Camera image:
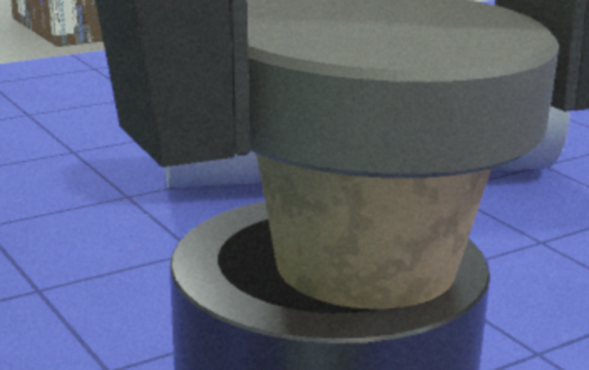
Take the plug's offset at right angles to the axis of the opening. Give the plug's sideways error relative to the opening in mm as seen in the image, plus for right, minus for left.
+5.2 mm
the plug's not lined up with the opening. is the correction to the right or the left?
to the left
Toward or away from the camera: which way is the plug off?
Toward the camera
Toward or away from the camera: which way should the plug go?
Away from the camera
